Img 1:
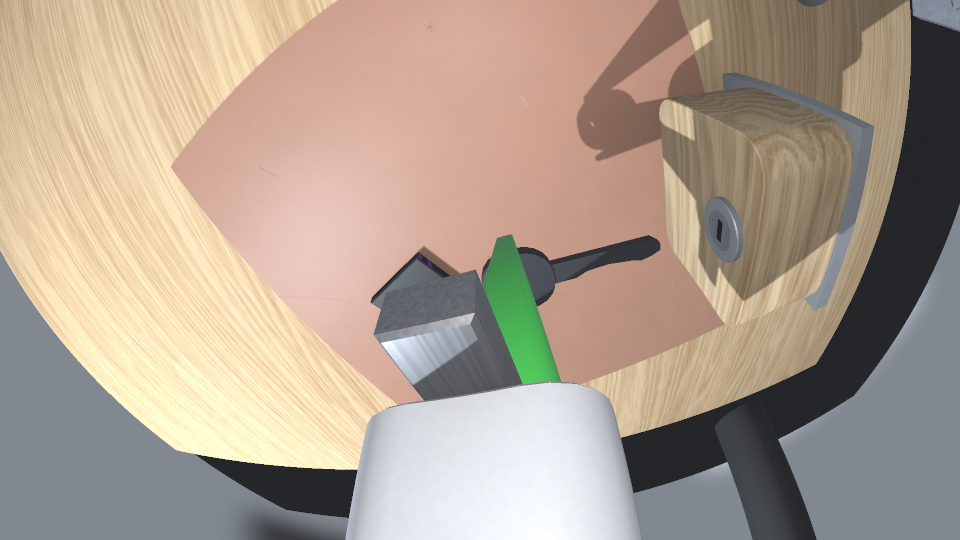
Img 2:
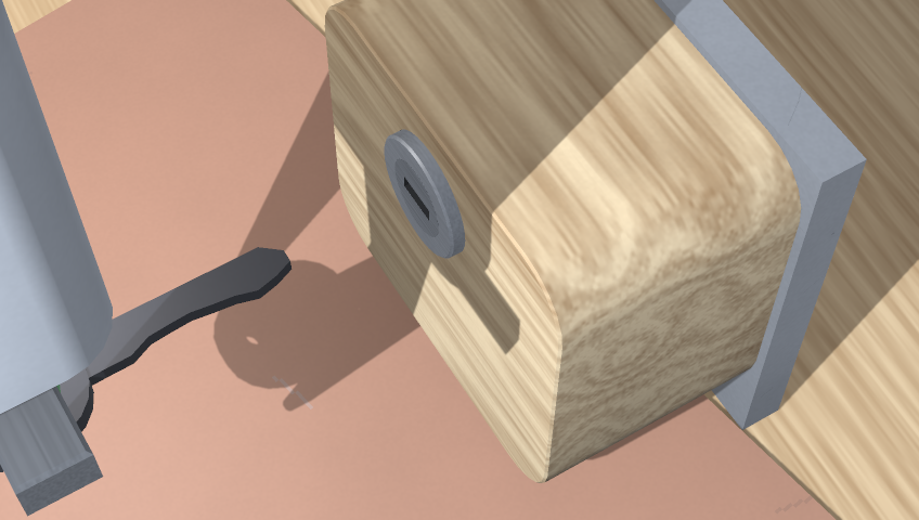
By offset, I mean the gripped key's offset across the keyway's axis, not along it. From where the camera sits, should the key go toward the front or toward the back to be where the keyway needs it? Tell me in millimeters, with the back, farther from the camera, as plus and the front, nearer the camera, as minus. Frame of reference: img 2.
-0.9 mm

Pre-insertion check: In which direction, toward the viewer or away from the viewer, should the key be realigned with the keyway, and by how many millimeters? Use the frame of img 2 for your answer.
Toward the viewer, 0.9 mm
